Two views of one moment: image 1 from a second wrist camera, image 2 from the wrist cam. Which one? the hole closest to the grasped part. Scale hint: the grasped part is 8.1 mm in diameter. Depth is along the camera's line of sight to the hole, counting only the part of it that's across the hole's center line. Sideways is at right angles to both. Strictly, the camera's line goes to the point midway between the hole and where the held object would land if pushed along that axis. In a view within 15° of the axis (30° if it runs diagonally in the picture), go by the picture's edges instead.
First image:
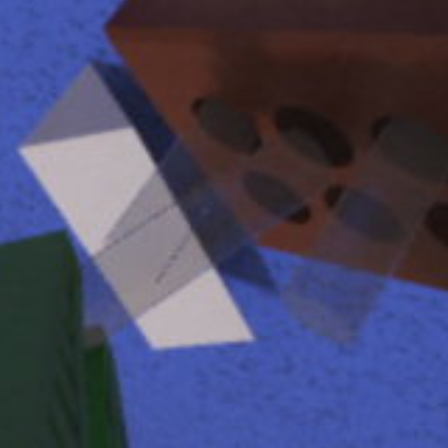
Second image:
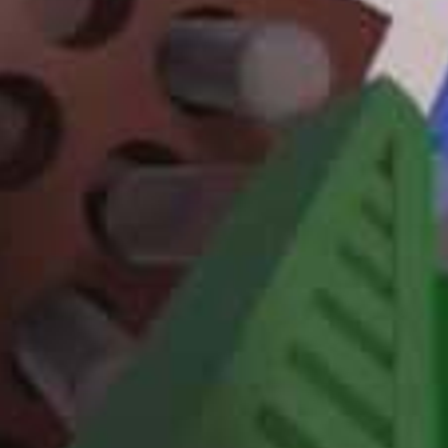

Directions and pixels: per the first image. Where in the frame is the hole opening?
(312, 137)
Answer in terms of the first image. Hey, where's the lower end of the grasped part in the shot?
(310, 157)
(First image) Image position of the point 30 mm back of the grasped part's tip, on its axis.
(101, 295)
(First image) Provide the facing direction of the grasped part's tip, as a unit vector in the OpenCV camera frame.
[0.83, -0.46, 0.30]
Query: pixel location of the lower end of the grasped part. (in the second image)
(138, 214)
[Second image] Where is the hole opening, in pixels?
(138, 197)
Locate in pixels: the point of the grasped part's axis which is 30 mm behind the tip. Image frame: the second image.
(353, 215)
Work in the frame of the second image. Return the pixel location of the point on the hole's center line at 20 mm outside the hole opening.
(199, 228)
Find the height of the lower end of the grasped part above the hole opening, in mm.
2.9 mm
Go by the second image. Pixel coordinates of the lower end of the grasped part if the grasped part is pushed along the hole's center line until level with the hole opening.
(130, 210)
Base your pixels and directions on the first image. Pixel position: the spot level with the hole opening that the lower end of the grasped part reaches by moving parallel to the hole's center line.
(322, 139)
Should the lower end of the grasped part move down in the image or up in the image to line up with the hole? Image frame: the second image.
Up
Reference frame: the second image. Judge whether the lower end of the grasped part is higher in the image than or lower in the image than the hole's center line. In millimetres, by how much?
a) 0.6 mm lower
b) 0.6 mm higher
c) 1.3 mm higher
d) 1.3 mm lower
d
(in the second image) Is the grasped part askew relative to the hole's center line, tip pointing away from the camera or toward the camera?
Toward
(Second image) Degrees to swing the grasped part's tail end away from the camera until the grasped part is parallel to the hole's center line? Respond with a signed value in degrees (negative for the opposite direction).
-15
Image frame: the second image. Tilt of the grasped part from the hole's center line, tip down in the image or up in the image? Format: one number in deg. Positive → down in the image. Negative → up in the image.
14
